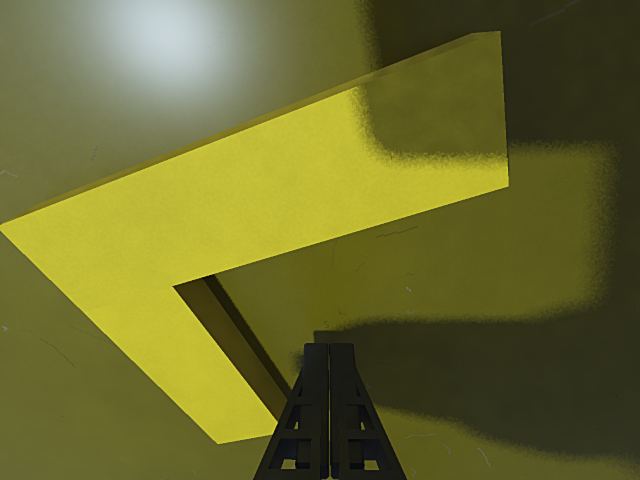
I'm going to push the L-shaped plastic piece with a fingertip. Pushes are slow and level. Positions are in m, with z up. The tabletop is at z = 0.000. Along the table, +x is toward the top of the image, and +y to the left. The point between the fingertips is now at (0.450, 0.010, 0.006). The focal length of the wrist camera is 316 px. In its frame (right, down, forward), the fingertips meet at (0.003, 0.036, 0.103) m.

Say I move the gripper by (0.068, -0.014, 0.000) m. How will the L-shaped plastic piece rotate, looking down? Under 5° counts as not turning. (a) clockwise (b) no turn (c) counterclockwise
c
